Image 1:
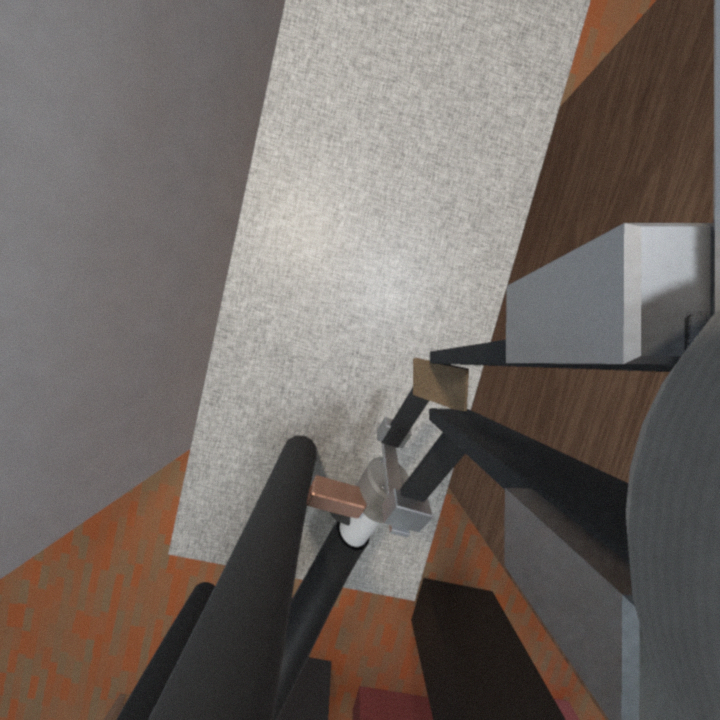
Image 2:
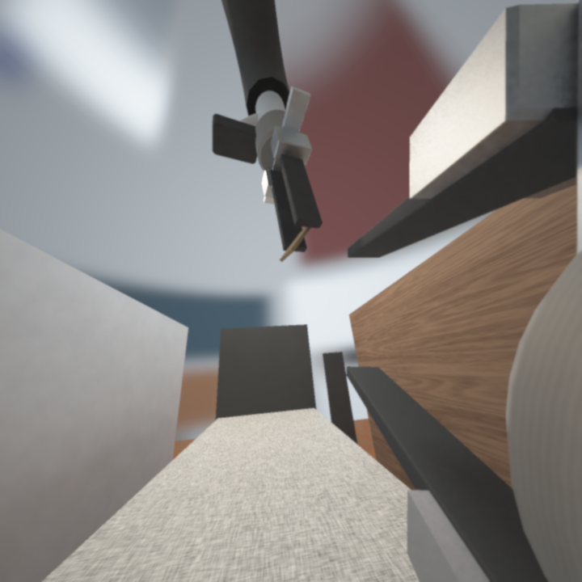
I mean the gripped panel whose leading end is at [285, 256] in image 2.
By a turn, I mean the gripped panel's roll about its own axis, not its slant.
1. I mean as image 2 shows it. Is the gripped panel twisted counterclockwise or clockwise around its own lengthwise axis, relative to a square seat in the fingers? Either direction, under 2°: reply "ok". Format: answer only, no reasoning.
clockwise
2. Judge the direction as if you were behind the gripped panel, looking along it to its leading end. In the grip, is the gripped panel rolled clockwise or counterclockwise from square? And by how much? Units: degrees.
13° counterclockwise
